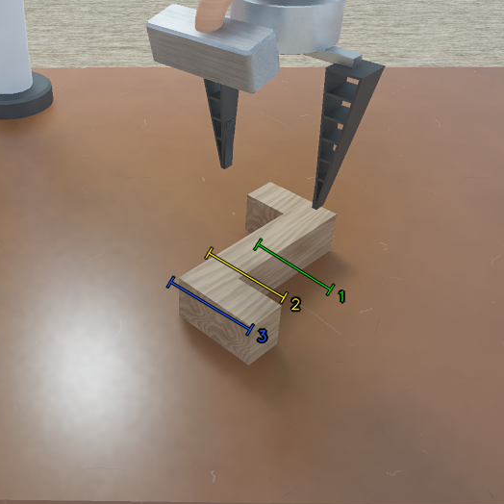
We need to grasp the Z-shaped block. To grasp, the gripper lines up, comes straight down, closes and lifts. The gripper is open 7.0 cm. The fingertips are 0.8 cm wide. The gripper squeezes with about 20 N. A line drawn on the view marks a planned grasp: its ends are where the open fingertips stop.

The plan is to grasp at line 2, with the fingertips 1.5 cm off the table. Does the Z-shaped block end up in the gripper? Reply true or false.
true
